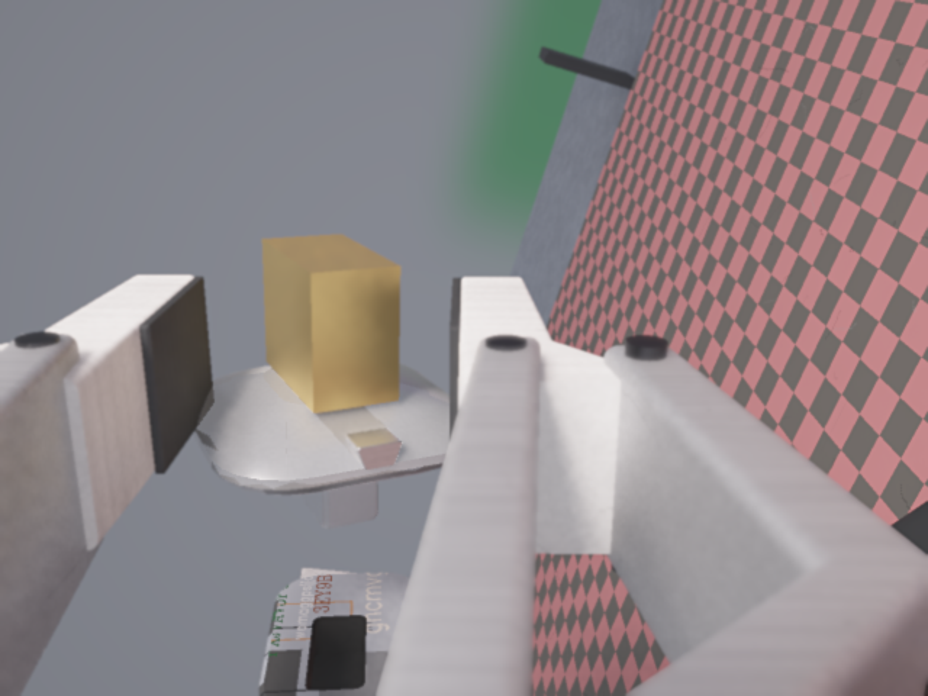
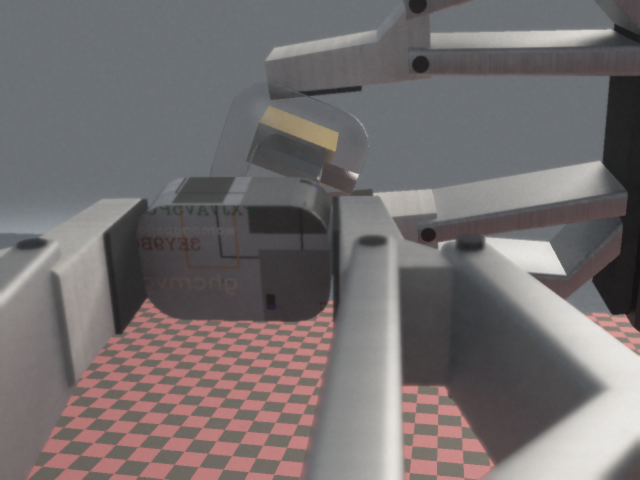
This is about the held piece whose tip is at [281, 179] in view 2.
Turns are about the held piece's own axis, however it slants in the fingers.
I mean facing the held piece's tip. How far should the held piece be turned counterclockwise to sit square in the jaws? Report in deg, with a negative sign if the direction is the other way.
27

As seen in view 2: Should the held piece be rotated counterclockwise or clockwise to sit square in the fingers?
Counterclockwise

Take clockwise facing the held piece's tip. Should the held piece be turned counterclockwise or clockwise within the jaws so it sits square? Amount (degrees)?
Counterclockwise, 27°

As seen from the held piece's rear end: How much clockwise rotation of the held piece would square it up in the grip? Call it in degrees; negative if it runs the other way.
27
